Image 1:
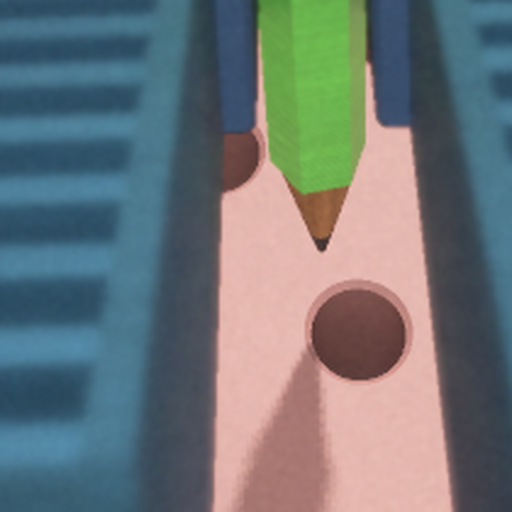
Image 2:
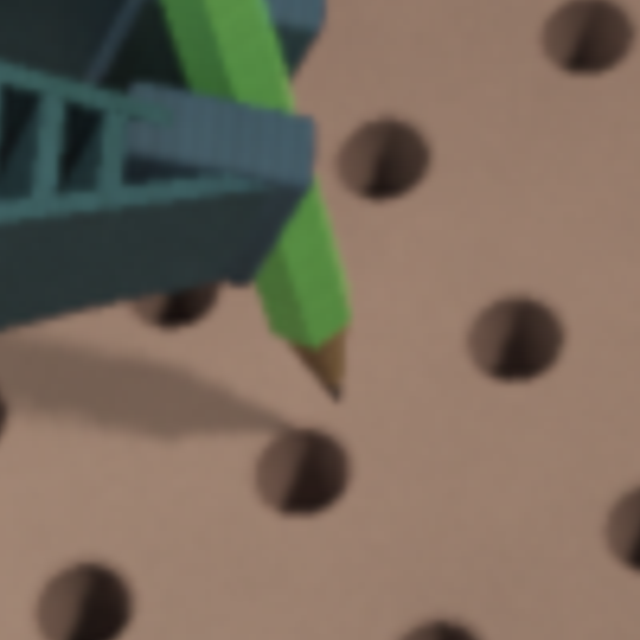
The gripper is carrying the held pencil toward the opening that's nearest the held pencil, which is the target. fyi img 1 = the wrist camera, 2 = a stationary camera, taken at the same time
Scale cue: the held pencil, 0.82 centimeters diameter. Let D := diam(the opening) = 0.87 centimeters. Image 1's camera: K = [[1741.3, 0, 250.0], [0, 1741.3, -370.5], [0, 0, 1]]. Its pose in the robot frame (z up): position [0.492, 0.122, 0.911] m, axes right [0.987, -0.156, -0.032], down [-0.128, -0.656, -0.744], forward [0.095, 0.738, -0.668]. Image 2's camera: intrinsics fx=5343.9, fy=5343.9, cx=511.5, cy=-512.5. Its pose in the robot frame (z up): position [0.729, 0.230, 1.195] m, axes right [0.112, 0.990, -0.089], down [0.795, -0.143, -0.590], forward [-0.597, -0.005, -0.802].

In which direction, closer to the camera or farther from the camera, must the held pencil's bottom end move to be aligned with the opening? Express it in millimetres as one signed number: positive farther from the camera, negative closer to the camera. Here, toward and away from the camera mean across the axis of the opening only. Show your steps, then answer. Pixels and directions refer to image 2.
Image 2: leading end at (337, 398), opening at (301, 469)
Image 1: leading end at (321, 248), opening at (358, 330)
Let g be the gap along the axis, d the offset away from image 2's camera, and s the offset to the right in image 2
s ≈ 4.7 mm
In image 2 it looks 5.1 mm out along the axis: 0.45 g + 0.89 d - 0.01 s = 5.1
In image 1 it looks 6.8 mm out along the axis: 0.44 g - 0.32 d + 0.84 s = 6.8
Solving: g = 7.8 mm, d = 1.8 mm
Answer: -1.8
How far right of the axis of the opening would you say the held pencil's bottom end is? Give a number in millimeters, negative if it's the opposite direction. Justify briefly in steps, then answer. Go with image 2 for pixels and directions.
Leading end at (337, 398), opening at (301, 469)
Gap along the axis ≈ 7.7 mm
Pushed straight in, it lands at (347, 436)
Its miss has a component of 52.6 px right
Scale that way ≈ 11.08 px/mm
Offset = 52.6 / 11.08 = 4.7 mm
Answer: 4.7
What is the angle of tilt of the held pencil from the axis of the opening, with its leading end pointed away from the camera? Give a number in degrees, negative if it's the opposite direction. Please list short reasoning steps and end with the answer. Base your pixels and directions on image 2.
Leading end at (337, 398)
50 mm back along its center line: (249, 114)
If it were straight, that would be at (267, 122)
The difference has a component of 12.8 px farther from the camera
At about 10.54 px/mm, that's 12.8 / 10.54 = 1.2 mm
Its top leans asin(1.2 / 50) = 1° that way, so its leading end points closer to the camera
Answer: -1
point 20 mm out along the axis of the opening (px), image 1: (360, 217)
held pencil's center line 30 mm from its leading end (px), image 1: (314, 65)
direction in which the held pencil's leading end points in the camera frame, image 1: [0.05, 0.72, 0.69]
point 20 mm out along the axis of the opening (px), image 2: (273, 368)
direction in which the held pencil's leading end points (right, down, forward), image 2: [0.12, 0.60, 0.79]
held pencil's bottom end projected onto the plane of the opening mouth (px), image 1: (322, 289)
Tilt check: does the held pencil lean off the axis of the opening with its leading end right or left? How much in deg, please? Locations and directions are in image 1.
right, 1°
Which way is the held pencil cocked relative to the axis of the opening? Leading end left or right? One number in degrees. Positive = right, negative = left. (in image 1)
1
